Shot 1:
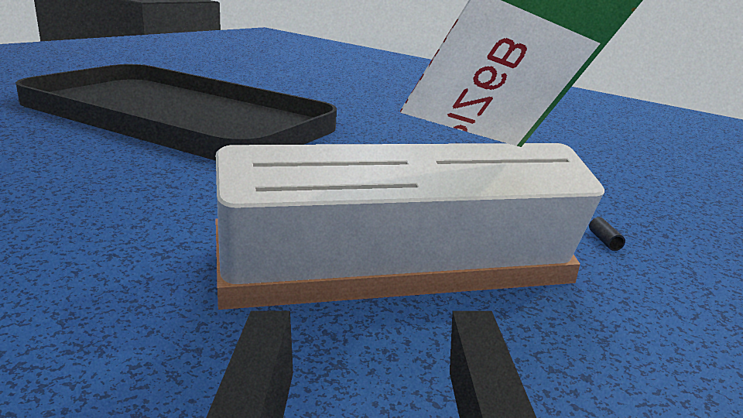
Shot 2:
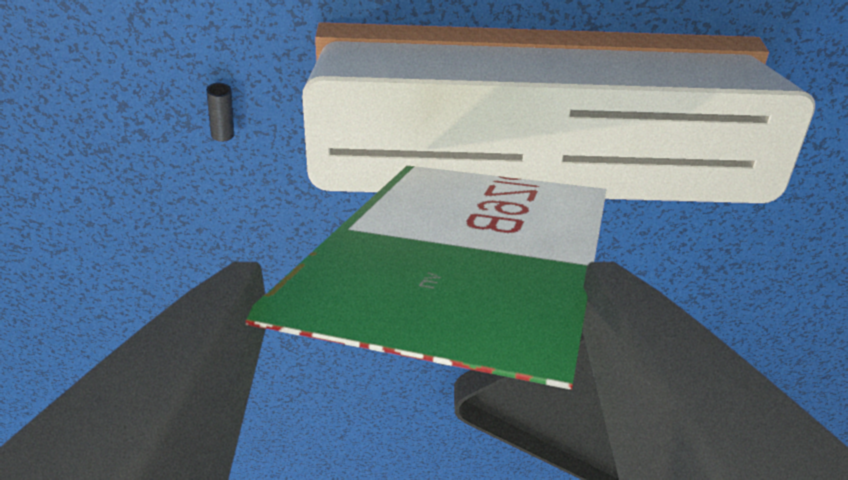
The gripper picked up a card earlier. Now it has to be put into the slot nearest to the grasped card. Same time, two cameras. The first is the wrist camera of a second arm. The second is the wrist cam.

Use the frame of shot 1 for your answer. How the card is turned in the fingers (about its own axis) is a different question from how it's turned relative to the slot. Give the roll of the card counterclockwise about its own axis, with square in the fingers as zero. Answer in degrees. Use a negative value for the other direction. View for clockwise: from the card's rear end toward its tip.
-1
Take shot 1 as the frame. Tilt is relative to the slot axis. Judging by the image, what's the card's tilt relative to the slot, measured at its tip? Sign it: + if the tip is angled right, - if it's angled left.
-19°
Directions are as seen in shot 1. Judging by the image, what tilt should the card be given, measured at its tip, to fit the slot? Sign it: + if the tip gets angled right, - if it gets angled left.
19°
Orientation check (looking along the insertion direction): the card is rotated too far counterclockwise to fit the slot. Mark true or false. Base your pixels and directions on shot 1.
True
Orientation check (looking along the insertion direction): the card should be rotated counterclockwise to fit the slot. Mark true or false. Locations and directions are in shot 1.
False
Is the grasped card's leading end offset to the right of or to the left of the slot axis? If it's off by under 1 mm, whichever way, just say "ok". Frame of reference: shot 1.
left
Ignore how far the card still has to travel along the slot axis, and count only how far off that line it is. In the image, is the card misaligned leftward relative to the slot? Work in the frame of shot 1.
Yes
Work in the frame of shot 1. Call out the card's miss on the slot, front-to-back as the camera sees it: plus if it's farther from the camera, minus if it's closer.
-10.4 mm
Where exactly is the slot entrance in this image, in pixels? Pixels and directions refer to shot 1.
[504, 160]
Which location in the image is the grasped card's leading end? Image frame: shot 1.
[463, 130]
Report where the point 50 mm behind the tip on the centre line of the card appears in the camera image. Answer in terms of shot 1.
[552, 8]
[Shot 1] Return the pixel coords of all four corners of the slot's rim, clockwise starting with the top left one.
[436, 160], [566, 158], [569, 161], [438, 163]
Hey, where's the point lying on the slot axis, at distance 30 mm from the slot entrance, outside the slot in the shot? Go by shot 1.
[528, 90]
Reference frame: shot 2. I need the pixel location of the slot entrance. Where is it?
[426, 154]
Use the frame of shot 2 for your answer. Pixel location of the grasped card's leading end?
[502, 177]
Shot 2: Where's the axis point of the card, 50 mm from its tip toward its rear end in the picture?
[454, 255]
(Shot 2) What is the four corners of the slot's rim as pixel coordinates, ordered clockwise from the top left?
[329, 148], [522, 154], [521, 161], [330, 155]
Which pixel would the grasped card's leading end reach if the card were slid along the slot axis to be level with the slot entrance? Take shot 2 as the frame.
[497, 156]
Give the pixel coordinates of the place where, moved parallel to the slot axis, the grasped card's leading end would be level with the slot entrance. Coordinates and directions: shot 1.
[455, 161]
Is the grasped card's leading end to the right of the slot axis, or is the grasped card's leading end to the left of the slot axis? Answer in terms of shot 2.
right
